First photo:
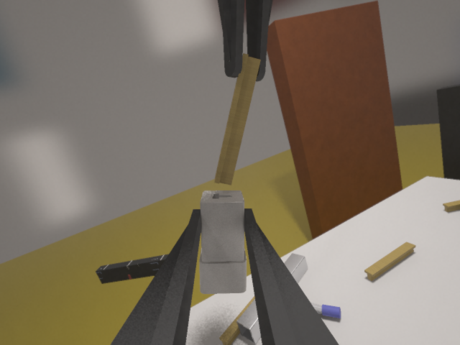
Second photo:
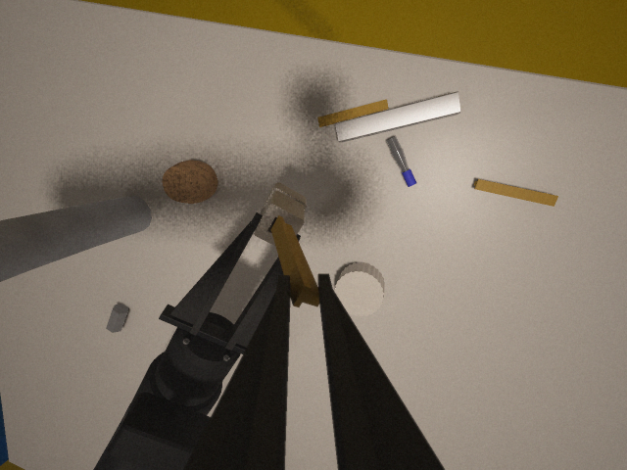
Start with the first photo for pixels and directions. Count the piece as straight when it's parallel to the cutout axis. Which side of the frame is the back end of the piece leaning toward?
Right
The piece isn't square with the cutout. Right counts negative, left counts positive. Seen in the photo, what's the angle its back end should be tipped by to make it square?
13°
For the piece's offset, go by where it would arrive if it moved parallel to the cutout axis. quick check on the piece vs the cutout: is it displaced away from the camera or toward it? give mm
away from the camera, 5 mm
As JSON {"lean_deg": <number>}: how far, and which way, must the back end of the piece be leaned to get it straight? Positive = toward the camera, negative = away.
{"lean_deg": 2}
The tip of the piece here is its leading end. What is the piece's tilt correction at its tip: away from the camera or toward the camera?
The tip needs 2° away from the camera.
